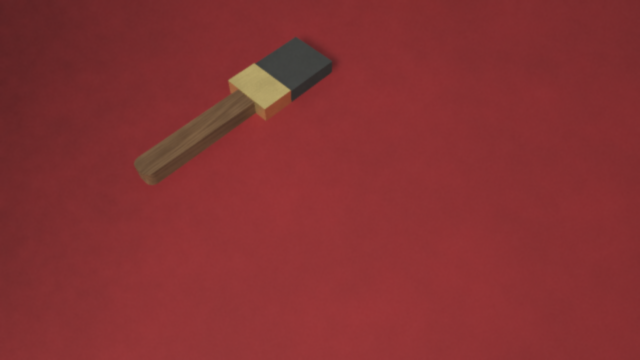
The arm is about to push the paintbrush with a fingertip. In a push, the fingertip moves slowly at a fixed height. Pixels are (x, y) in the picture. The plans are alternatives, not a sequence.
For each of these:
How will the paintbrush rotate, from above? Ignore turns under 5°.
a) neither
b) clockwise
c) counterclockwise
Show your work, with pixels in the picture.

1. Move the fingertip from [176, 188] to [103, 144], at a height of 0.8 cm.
Center of mass: [249, 99]
Looking along the push, its line passes 9.0 cm left of the center of mass.
Pushing on the left turns it clockwise.
Answer: b

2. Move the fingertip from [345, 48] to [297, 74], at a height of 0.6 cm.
Center of mass: [249, 99]
Looking along the push, its line passes 0.1 cm left of the center of mass.
That leaves almost no lever to turn it.
Answer: a

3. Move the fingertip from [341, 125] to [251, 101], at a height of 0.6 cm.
Center of mass: [249, 99]
Looking along the push, its line passes 0.1 cm left of the center of mass.
That leaves almost no lever to turn it.
Answer: a
